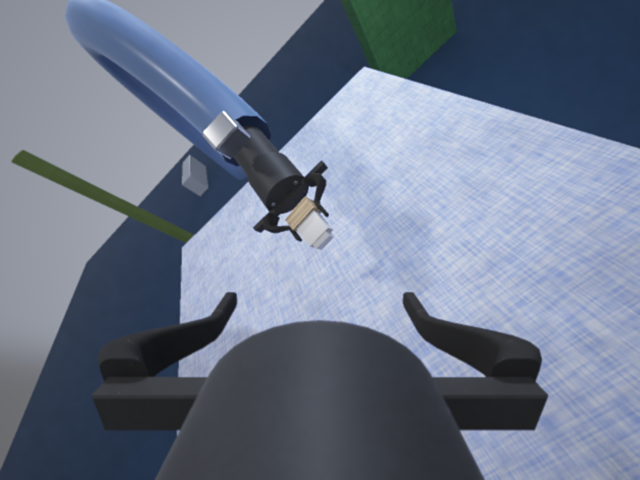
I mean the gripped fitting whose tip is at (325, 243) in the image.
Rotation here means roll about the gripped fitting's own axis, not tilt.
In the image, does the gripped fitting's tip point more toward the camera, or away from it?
Toward
